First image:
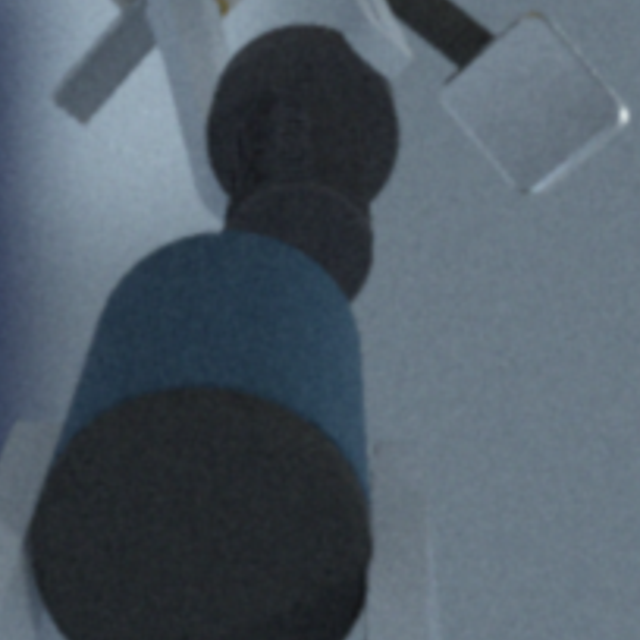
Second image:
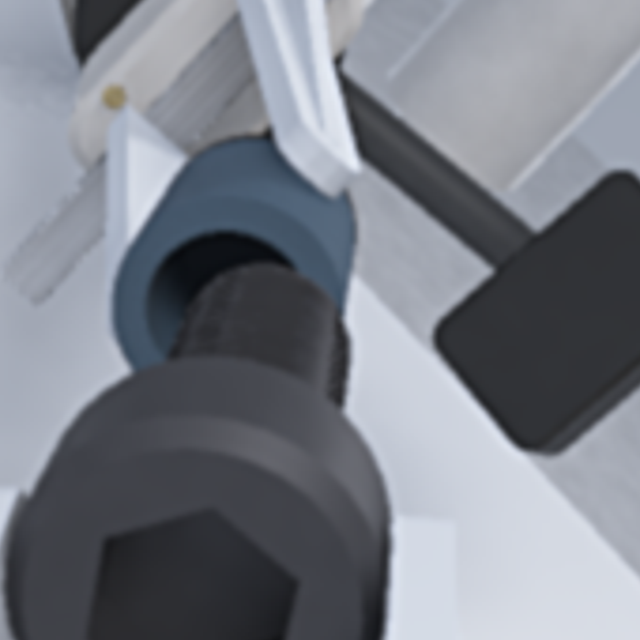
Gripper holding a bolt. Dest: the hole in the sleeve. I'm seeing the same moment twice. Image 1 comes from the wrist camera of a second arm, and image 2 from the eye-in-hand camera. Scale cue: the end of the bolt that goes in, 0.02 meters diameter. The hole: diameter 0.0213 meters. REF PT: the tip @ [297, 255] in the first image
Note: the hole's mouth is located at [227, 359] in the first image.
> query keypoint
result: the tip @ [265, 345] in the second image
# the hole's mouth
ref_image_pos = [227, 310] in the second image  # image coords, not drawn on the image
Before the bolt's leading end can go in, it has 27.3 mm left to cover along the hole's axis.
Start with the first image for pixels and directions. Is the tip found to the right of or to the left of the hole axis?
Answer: Right

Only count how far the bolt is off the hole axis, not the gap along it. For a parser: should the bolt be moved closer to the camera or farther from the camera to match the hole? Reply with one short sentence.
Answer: It should be moved farther from the camera.
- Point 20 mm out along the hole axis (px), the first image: [235, 295]
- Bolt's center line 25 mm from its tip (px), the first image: [299, 196]
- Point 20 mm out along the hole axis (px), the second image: [210, 354]
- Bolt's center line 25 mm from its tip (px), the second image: [246, 414]
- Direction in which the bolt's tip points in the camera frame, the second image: [0.01, -0.38, 0.93]
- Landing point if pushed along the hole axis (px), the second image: [283, 286]
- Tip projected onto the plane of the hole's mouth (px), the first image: [293, 336]

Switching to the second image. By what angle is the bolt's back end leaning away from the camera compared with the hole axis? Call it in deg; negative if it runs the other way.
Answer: 0
